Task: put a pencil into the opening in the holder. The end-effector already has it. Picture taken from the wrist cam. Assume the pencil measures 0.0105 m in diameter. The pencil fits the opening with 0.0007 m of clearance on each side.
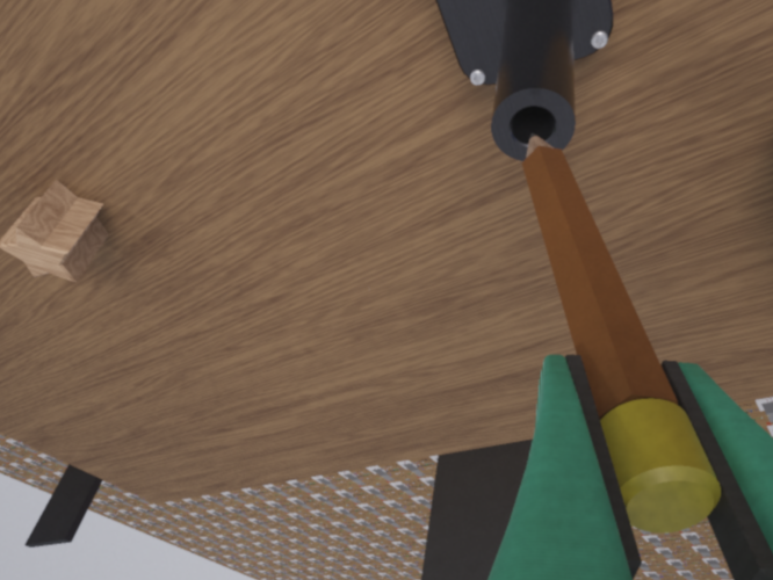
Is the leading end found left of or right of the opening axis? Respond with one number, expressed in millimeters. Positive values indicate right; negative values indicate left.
0.1

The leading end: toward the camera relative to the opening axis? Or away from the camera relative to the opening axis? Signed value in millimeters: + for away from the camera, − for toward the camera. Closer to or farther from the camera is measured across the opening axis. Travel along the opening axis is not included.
-4.2

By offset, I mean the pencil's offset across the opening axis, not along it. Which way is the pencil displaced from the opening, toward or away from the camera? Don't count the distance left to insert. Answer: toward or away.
toward

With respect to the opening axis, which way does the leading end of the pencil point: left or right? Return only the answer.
Left

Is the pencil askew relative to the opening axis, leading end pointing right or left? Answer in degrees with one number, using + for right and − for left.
-8

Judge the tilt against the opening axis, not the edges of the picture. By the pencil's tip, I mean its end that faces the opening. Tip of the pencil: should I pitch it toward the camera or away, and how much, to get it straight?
Toward, 15°

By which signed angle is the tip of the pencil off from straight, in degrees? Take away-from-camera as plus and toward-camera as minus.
+15°
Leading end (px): (532, 135)
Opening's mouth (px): (532, 127)
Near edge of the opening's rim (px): (533, 107)
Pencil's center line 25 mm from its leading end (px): (546, 172)
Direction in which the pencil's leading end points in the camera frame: [0.04, -0.60, 0.80]
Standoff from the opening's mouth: 10.1 mm
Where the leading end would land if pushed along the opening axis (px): (533, 113)
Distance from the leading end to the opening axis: 4.2 mm
